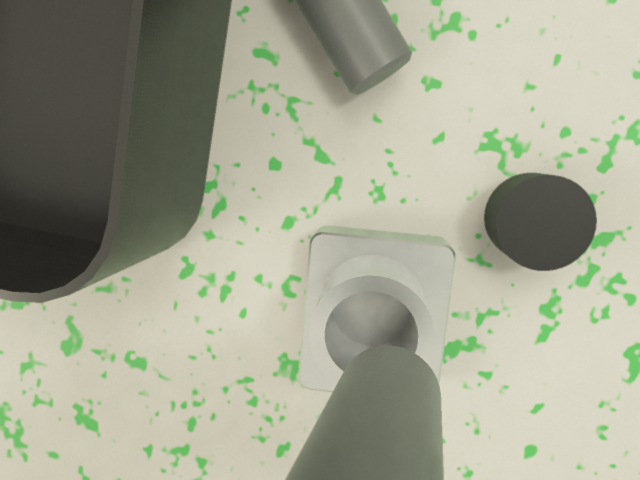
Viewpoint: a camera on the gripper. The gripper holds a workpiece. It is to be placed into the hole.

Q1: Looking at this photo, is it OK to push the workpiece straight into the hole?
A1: Not yet. Tilt the workpiece's rear end 6° right and 6° away from the camera, pivoting on its tip. Move the workpiece 4.4 mm left and 4.4 mm toward the camera. Then push it straight in.
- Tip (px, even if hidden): (389, 393)
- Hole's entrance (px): (371, 336)
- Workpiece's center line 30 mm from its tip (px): (375, 451)
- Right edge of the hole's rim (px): (418, 336)
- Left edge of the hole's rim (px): (324, 336)
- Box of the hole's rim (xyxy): [324, 291, 418, 380]
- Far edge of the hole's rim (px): (371, 380)
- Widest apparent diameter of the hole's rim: 94 px
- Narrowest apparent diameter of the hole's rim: 89 px
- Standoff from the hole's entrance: 26.0 mm
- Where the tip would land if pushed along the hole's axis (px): (387, 352)
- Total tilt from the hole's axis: 8°
